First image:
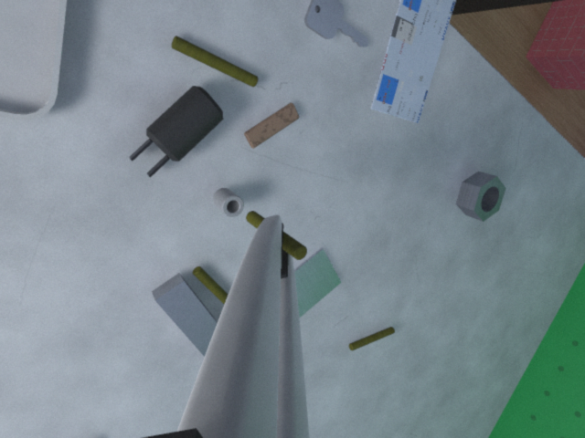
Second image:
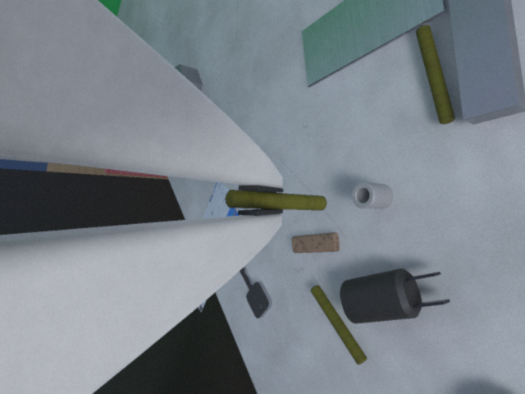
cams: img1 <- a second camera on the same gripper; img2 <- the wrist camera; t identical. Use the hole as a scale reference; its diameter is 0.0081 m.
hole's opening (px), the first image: (233, 206)
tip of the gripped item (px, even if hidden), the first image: (251, 216)
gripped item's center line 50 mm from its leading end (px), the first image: (299, 252)
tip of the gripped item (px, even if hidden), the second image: (322, 203)
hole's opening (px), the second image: (362, 195)
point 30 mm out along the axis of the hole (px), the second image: (325, 193)
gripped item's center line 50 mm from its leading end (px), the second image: (231, 198)
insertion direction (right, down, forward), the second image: [0.76, 0.03, 0.65]
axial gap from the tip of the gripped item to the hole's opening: 32 mm
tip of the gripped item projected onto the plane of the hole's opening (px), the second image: (361, 204)
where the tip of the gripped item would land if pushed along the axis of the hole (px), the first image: (231, 200)
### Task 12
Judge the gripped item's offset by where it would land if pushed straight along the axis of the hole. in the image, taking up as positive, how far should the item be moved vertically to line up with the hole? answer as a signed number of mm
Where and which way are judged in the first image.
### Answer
-5 mm
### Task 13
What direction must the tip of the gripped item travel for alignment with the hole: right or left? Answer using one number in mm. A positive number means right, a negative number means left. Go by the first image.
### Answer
1
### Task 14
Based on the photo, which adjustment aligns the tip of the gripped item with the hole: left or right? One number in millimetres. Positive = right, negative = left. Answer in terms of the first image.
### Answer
1
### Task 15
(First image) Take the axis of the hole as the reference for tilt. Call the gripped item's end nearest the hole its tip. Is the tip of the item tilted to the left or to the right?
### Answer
The tip is tilted to the left.
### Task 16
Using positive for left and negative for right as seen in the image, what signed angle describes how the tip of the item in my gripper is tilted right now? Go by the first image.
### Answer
2°
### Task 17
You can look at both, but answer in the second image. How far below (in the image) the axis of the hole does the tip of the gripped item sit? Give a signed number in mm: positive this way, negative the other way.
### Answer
5
